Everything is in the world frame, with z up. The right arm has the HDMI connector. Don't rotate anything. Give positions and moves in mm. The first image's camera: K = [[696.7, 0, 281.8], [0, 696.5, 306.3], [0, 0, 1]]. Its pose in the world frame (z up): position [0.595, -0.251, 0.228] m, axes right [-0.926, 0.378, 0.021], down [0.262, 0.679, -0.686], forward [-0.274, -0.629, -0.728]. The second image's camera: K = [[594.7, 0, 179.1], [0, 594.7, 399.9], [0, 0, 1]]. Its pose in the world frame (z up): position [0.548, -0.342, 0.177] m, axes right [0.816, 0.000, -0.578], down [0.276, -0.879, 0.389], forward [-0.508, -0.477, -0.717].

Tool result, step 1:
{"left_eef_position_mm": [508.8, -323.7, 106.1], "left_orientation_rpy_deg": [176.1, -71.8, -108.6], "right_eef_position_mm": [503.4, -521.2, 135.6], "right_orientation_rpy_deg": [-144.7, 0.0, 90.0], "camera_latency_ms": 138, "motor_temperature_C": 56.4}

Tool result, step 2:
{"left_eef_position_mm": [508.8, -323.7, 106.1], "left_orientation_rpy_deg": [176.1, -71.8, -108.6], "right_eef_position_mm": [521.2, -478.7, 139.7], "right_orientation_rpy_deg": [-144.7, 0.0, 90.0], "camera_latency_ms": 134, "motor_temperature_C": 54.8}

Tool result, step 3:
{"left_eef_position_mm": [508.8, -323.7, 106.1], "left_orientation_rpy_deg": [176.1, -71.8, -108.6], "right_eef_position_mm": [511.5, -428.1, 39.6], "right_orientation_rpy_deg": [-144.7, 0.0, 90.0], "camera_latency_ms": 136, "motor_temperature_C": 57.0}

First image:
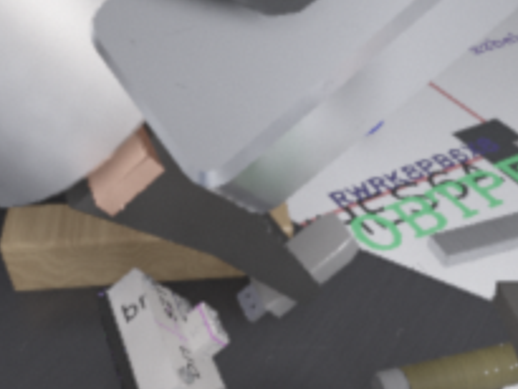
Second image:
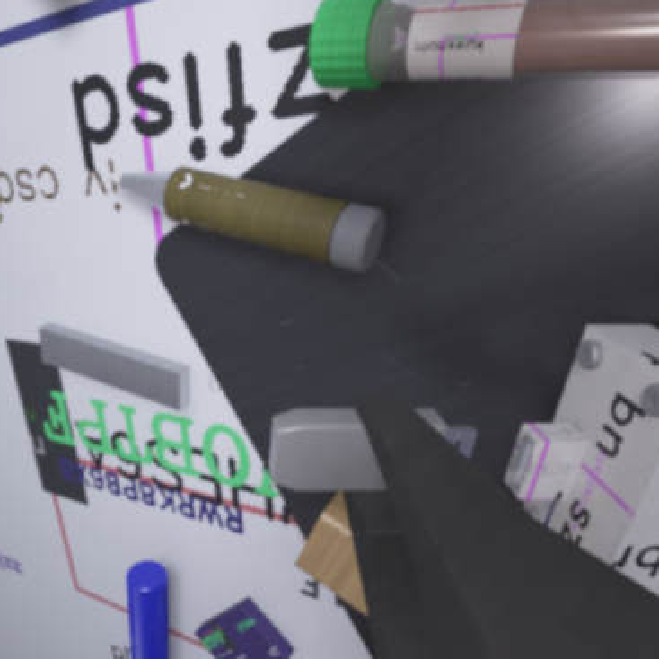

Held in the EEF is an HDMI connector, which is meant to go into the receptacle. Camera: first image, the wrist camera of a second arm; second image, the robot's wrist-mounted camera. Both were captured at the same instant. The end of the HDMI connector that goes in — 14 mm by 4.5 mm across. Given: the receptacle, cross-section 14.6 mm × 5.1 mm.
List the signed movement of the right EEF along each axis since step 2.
[-9.7, 50.6, -100.1]

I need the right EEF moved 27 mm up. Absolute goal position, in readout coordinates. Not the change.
[511.5, -428.1, 66.6]
